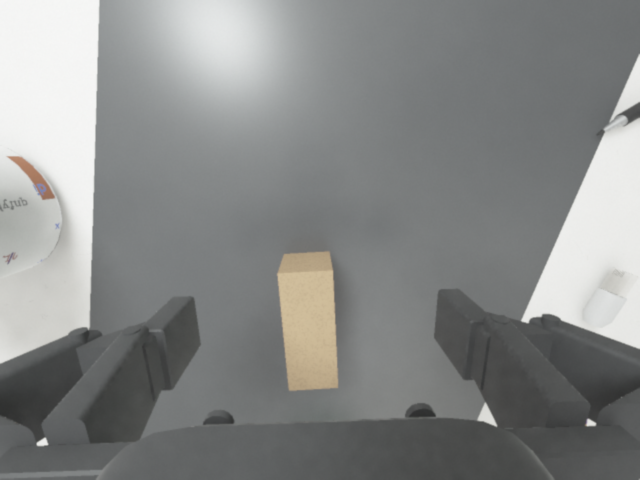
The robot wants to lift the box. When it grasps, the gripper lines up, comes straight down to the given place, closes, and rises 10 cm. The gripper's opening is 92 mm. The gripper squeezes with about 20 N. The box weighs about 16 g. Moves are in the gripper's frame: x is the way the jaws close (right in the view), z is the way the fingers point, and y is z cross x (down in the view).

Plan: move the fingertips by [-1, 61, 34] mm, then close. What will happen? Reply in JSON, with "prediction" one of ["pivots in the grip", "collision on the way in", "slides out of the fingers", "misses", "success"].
{"prediction": "misses"}

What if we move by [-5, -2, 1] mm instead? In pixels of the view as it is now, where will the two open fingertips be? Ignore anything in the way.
[185, 316] and [422, 309]

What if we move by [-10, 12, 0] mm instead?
[175, 350] and [407, 343]

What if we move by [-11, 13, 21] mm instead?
[196, 324] and [392, 318]

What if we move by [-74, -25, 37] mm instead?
[67, 240] and [257, 235]
